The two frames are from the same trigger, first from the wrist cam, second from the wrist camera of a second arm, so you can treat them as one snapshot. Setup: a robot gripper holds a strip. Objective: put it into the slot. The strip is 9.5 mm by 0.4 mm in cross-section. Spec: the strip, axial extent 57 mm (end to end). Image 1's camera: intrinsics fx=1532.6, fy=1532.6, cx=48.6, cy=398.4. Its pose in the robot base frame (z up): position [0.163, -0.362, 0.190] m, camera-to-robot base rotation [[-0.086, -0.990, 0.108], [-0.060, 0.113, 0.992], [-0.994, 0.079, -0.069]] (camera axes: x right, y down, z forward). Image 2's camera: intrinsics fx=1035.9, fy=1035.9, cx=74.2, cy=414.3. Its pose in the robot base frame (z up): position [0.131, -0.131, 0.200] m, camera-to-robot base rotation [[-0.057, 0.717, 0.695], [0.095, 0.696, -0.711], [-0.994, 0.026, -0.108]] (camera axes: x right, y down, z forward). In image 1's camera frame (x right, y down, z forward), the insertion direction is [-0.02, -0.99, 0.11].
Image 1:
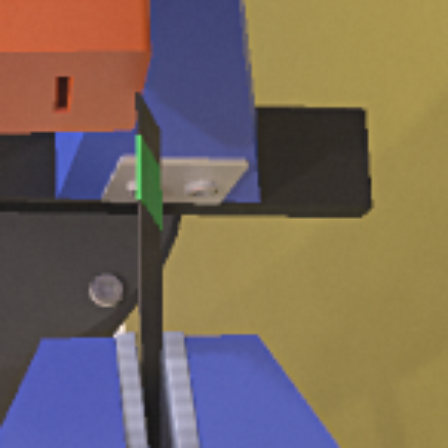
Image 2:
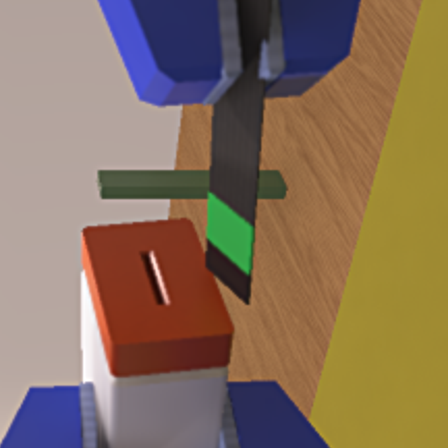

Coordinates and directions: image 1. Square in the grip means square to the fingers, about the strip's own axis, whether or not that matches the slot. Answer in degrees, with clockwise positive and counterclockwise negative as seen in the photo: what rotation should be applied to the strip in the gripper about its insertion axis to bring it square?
+16°

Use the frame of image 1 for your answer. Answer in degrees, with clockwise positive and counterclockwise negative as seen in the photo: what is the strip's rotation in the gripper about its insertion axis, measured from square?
-16°

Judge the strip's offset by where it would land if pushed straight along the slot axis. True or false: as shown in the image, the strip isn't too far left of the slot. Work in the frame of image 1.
True

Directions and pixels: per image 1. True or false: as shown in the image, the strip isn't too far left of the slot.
True

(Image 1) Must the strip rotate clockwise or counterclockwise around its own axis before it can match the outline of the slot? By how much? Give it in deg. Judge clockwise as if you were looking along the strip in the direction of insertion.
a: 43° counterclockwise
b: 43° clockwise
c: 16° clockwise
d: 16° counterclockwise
c

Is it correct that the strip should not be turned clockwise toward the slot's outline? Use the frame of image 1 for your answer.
No

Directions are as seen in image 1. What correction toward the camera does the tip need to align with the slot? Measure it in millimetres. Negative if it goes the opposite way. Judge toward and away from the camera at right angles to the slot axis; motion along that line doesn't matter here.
4.1

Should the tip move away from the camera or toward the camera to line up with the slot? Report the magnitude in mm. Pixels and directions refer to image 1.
4.1 mm toward

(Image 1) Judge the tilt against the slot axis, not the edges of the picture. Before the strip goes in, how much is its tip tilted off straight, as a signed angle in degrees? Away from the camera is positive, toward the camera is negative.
+5°

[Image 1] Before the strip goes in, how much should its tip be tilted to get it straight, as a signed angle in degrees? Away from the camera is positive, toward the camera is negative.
-5°

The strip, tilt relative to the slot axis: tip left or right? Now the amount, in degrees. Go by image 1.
1° right
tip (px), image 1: (148, 112)
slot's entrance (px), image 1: (63, 95)
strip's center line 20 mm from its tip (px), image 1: (151, 322)
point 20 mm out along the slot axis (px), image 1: (68, 315)
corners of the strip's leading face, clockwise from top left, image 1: (135, 92), (140, 92), (161, 130), (156, 130)
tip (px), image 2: (226, 285)
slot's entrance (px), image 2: (154, 276)
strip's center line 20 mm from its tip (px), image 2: (236, 122)
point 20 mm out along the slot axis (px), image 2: (162, 123)
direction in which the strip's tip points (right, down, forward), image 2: [0.04, 0.77, 0.64]
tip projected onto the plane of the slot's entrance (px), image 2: (226, 289)
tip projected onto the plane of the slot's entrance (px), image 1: (148, 105)
